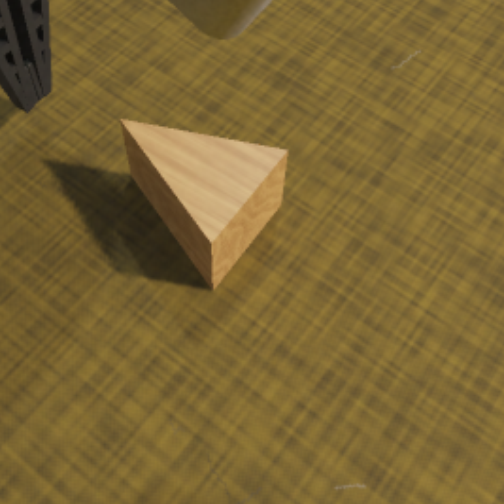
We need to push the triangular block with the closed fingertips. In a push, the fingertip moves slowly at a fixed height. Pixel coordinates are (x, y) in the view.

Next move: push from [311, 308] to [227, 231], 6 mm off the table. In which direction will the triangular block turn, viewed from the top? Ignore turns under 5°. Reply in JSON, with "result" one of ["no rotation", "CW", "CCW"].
{"result": "no rotation"}
